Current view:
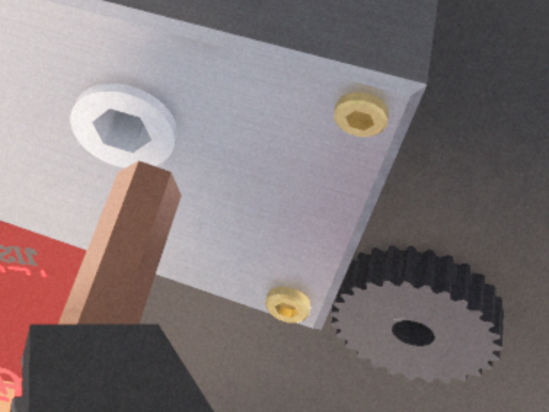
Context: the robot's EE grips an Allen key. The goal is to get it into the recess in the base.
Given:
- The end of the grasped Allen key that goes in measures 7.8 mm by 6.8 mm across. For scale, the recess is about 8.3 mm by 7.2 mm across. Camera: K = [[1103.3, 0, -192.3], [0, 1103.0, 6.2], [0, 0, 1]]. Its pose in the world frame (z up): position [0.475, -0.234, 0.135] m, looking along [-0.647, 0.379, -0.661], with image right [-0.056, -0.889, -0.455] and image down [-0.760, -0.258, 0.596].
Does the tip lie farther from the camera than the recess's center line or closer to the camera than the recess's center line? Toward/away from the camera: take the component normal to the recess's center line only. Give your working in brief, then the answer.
Tip at (150, 181), recess at (121, 131)
Gap along the axis ≈ 14.5 mm
Pushed straight in, it lands at (178, 103)
Its miss has a component of 46.0 px closer to the camera
Scale that way ≈ 5.29 px/mm
Offset = 46.0 / 5.29 = 8.7 mm
Answer: closer
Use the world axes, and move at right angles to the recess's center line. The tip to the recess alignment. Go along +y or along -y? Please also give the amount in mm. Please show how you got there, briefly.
Move right ≈ -5.5 mm, along [-0.11, -0.99, 0.00]
Move farther from the camera ≈ 8.7 mm, along [-0.99, 0.11, 0.00]
y: -5.5 × -0.99 + 8.7 × 0.11 = 6.4 mm
Answer: +y, 6.4 mm
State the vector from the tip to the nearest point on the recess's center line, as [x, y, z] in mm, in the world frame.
[-8.1, 6.4, 0.0]
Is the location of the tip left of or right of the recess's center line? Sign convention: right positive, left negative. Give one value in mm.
5.5
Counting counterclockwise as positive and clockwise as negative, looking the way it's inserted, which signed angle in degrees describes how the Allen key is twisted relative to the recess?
-3°
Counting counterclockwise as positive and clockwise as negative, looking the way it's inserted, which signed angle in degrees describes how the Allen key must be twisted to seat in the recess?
3°
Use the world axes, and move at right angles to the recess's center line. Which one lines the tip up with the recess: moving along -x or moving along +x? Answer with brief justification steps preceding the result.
Move right ≈ -5.5 mm, along [-0.11, -0.99, 0.00]
Move farther from the camera ≈ 8.7 mm, along [-0.99, 0.11, 0.00]
x: -5.5 × -0.11 + 8.7 × -0.99 = -8.0 mm
Answer: -x
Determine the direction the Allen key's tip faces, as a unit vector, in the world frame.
[0.02, 0.00, -1.00]
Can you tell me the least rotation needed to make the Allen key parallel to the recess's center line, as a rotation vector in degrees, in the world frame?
[0, 1, 0]
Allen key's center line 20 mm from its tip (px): (103, 311)
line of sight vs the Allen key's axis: 49°
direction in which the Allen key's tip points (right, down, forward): [0.46, -0.61, 0.65]
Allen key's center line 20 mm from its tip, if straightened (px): (104, 309)
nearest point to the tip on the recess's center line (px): (91, 206)
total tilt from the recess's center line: 1°
